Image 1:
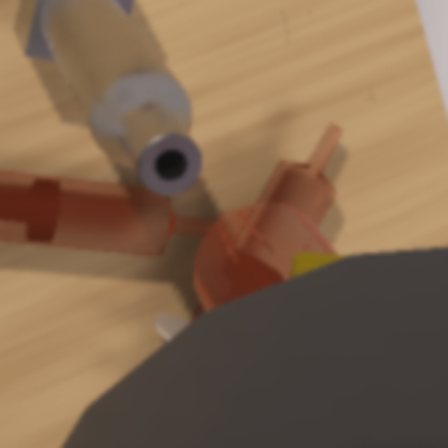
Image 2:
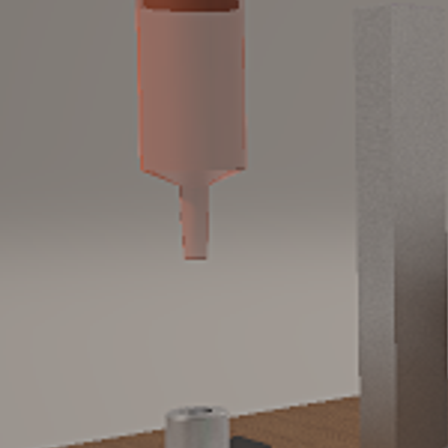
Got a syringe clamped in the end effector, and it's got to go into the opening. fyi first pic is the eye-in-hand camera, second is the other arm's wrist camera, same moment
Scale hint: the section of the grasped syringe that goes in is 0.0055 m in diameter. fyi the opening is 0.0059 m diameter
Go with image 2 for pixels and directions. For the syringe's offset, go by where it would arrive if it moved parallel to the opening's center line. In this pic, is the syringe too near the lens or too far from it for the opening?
Too far

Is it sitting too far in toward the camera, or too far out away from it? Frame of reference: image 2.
Too far out away from it

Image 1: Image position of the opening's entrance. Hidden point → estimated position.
(170, 165)

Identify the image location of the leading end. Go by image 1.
(231, 223)

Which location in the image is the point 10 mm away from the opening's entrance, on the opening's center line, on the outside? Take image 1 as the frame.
(182, 184)

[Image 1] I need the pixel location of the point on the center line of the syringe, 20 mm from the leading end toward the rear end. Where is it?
(266, 274)

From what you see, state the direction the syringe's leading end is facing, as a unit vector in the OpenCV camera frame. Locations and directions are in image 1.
[-0.31, -0.27, 0.91]

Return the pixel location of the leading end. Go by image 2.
(195, 258)

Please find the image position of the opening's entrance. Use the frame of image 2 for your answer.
(196, 411)

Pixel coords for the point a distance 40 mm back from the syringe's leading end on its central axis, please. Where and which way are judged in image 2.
(191, 45)

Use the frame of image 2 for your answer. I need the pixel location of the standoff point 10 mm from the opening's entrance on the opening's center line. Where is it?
(195, 358)

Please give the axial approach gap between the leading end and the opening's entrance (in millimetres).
28.3 mm

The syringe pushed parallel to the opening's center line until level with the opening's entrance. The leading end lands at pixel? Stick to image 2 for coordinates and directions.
(199, 407)

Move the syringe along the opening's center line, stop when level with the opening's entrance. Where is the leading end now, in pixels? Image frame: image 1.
(192, 164)
